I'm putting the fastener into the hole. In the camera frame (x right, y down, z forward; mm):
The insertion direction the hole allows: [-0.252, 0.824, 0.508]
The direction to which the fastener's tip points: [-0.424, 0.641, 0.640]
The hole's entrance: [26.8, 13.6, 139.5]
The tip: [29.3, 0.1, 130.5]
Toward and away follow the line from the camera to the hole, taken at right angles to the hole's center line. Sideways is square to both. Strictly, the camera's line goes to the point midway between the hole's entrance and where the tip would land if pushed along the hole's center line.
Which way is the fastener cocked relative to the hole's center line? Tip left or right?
Left

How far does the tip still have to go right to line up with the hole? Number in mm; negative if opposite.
1.3

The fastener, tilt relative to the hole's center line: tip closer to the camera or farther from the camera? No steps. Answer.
Farther

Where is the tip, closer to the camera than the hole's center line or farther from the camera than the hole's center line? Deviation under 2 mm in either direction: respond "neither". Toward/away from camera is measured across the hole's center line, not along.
neither
